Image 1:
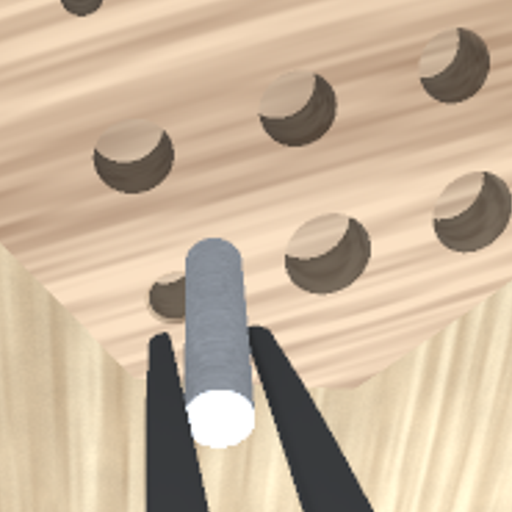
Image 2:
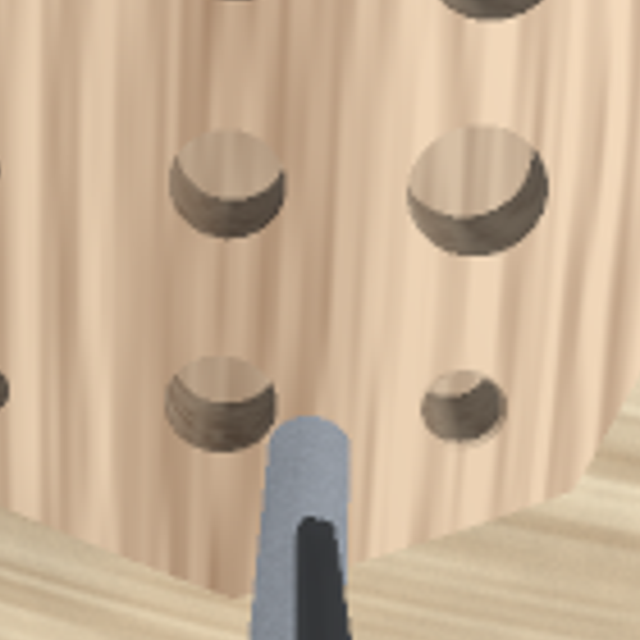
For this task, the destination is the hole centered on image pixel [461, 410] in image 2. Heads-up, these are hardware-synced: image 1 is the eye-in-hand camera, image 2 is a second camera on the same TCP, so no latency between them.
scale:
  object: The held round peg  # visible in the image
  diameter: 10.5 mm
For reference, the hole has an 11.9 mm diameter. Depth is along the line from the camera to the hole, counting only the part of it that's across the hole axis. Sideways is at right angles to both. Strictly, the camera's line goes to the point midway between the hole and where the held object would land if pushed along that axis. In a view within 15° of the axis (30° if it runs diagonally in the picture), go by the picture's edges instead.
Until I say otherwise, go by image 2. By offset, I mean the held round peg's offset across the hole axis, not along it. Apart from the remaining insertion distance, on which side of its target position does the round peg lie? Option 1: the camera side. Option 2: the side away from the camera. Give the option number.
1
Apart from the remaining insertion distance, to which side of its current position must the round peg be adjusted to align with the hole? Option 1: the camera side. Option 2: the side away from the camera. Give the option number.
2
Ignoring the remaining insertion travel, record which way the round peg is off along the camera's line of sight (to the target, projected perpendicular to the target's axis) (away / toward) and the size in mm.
Toward, 12.2 mm
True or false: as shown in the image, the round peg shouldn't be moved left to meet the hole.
True
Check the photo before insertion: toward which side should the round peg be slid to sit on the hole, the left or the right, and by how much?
The right, 21.3 mm
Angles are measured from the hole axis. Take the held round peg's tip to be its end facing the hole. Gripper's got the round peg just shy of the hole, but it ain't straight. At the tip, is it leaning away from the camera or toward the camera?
Toward
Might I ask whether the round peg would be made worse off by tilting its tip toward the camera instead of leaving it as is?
Yes
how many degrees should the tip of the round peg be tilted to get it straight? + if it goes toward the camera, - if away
-8°
